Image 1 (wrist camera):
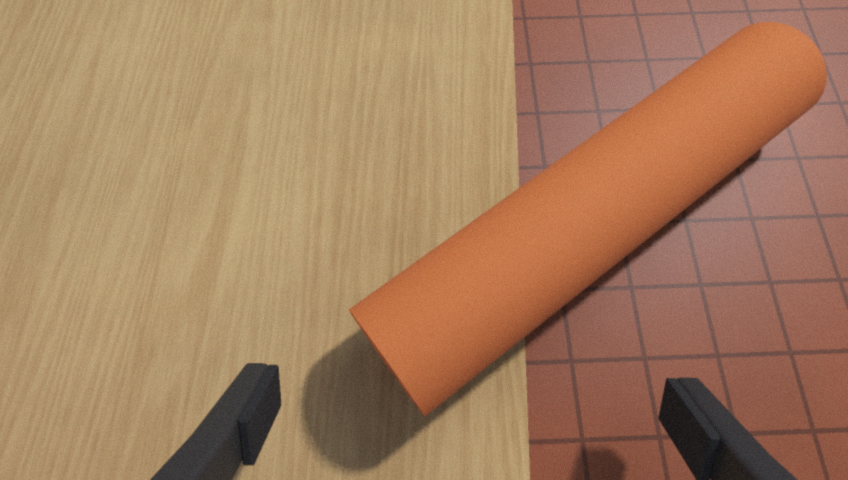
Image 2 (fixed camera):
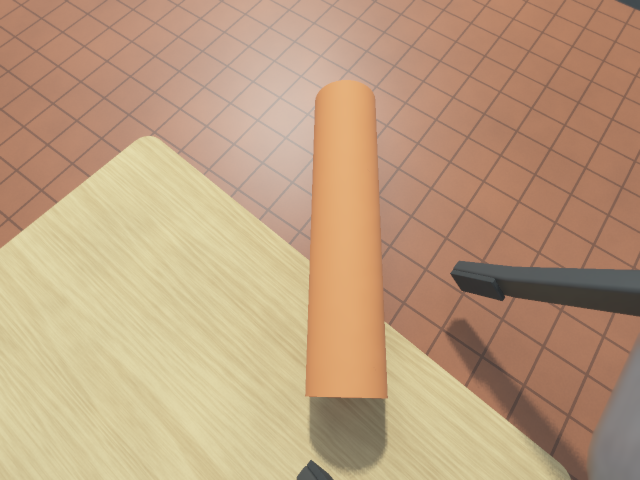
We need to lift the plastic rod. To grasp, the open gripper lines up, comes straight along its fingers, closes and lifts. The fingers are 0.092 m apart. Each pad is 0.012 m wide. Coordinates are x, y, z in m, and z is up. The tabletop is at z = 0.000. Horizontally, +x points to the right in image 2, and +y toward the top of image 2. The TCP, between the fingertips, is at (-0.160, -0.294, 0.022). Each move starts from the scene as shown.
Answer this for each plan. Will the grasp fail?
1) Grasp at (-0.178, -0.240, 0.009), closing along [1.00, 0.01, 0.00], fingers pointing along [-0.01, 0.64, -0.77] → No.
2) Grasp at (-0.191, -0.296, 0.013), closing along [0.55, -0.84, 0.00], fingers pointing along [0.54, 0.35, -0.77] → Yes.
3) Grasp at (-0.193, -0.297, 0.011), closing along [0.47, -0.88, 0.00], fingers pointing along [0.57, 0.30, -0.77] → Yes.
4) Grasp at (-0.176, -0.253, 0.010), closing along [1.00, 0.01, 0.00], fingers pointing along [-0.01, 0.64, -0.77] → No.
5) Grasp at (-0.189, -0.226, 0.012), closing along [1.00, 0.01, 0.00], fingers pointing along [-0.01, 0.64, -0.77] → No.
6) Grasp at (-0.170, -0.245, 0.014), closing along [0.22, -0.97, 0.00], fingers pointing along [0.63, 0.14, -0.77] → Yes.
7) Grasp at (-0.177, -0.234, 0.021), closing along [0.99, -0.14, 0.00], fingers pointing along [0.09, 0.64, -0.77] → No.
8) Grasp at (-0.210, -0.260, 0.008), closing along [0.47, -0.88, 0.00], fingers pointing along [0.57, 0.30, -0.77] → Yes.
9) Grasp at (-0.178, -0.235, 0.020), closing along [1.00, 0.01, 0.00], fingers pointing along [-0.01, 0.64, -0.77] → No.
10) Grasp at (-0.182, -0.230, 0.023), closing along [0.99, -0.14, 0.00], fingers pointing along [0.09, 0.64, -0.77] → No.
